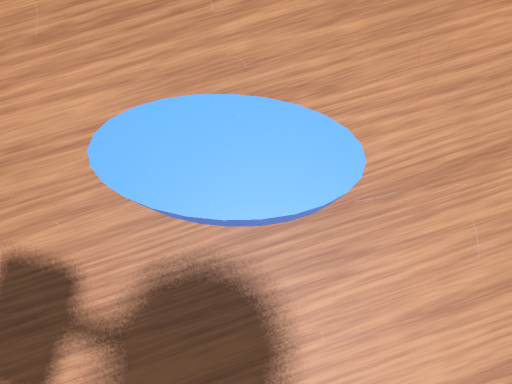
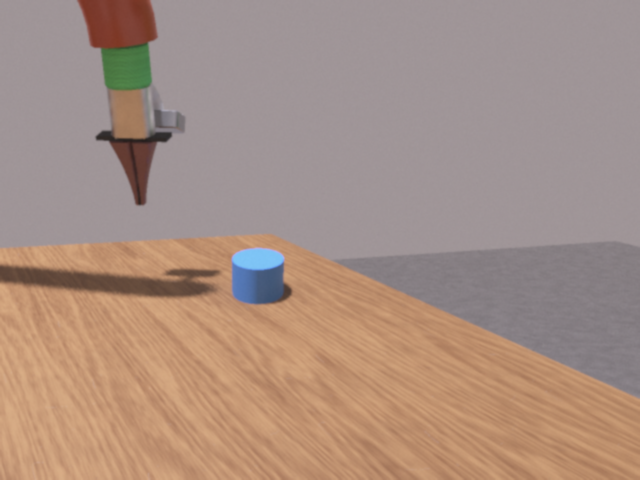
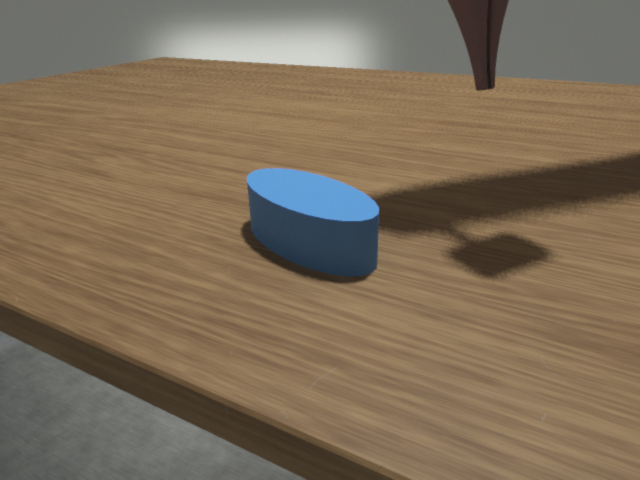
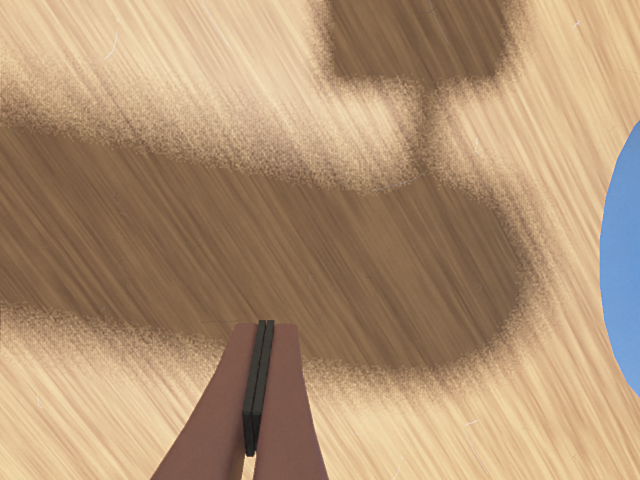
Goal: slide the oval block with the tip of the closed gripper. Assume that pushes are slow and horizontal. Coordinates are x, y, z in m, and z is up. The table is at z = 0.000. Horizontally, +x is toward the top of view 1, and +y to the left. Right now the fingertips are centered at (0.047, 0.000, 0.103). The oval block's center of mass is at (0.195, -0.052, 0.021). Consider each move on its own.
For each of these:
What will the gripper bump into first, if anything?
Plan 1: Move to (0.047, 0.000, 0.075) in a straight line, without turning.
Nothing
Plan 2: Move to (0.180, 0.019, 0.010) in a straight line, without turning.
The oval block
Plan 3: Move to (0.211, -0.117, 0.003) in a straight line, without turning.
The oval block
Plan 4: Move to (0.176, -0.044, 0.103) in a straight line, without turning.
Nothing
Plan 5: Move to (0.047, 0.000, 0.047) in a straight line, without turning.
Nothing
